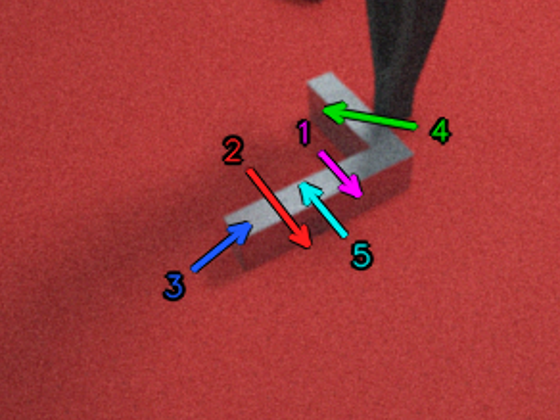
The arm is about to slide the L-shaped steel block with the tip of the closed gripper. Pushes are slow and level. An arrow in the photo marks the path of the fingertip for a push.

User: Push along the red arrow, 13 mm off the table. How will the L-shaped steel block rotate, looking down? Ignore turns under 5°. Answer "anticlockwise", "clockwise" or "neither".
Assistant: anticlockwise

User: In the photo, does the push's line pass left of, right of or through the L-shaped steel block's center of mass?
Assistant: Left of it

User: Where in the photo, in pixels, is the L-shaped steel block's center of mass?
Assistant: [333, 171]

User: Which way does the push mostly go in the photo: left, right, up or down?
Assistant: down

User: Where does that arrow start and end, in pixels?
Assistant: From [249, 170] to [307, 244]
